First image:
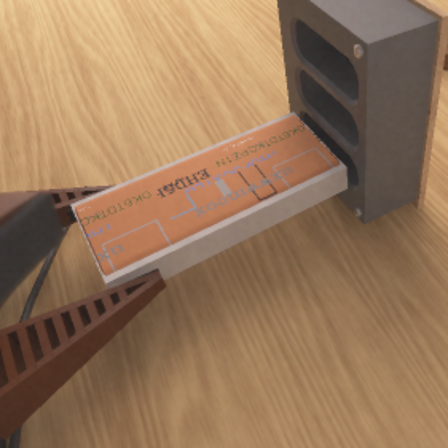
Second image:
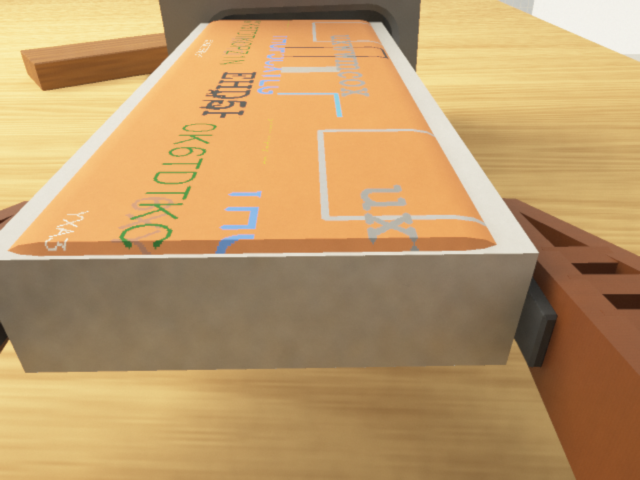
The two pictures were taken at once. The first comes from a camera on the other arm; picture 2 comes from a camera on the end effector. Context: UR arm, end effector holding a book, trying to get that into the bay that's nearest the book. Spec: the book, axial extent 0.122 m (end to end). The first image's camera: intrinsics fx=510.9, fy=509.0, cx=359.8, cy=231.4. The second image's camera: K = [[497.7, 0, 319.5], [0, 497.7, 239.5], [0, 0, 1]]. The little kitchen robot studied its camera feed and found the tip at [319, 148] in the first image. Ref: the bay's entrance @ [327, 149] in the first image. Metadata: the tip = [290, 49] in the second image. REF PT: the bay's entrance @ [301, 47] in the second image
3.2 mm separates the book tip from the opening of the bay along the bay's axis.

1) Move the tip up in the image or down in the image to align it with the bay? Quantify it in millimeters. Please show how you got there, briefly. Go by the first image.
Tip at [319, 148], bay at [327, 149]
Gap along the axis ≈ 3.2 mm
Pushed straight in, it lands at [324, 146]
Its miss has a component of 4.1 px up in the image
Scale that way ≈ 1.86 px/mm
Offset = 4.1 / 1.86 = 2.2 mm
So: down, 2.2 mm
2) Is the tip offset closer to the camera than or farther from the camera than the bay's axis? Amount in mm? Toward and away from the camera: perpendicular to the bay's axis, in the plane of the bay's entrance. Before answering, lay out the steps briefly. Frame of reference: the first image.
Tip at [319, 148], bay at [327, 149]
Gap along the axis ≈ 3.2 mm
Pushed straight in, it lands at [324, 146]
Its miss has a component of 1.7 px farther from the camera
Scale that way ≈ 0.69 px/mm
Offset = 1.7 / 0.69 = 2.5 mm
So: farther, 2.5 mm
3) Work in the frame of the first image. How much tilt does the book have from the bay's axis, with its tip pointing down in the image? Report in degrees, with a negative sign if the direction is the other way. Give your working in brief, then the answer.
Tip at [319, 148]
50 mm back along its center line: [235, 186]
If it were straight, that would be at [234, 183]
The difference has a component of 3.5 px down in the image
At about 1.99 px/mm, that's 3.5 / 1.99 = 1.8 mm
Its tail end leans asin(1.8 / 50) = 2° that way, so its tip points up in the image
So: -2
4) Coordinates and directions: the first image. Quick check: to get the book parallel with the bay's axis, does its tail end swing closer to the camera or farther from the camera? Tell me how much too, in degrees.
closer, 1 deg
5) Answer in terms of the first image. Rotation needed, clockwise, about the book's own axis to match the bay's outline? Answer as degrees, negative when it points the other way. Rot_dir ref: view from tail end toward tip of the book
-2
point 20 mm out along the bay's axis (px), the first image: [294, 163]
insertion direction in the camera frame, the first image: [0.83, -0.41, 0.37]
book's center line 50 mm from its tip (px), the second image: [284, 100]
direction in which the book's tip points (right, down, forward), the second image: [-0.02, -0.55, 0.84]
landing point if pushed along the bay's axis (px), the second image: [291, 48]
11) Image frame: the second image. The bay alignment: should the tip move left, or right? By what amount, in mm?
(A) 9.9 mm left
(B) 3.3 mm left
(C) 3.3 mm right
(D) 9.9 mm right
C
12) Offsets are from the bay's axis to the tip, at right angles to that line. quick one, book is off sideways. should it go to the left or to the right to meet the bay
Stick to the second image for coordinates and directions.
to the right
